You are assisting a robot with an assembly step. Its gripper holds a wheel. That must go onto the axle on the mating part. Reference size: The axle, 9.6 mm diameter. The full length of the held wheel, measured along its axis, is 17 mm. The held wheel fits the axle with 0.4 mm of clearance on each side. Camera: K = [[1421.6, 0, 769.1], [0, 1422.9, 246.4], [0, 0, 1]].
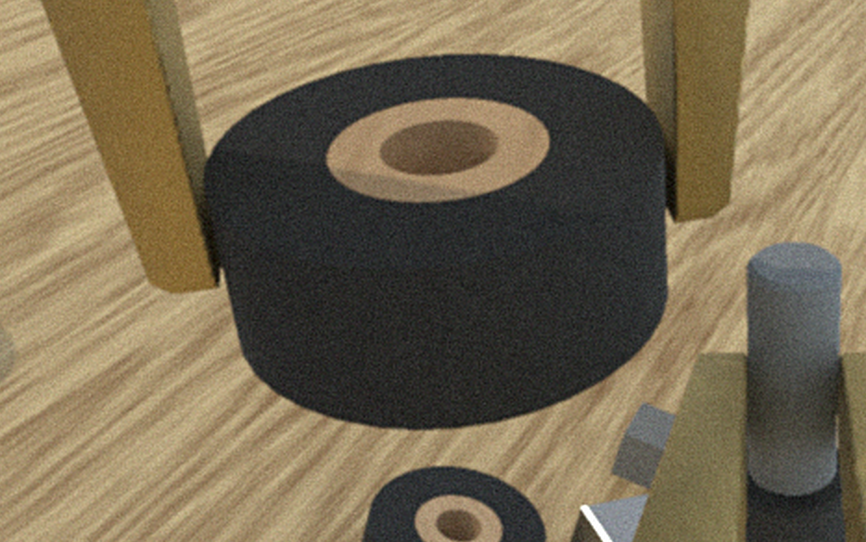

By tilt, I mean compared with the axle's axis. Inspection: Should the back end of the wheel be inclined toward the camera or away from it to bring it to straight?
The back end should be inclined 2° away from the camera.

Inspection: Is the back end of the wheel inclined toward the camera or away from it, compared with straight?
The back end is inclined 2° toward the camera.

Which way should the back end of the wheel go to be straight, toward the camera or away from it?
Away from the camera, by 2°.

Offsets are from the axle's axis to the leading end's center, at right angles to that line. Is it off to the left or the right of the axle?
left

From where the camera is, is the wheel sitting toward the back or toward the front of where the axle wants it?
front

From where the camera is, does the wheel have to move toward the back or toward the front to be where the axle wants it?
back

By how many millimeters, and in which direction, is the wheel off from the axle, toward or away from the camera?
5.4 mm toward the camera
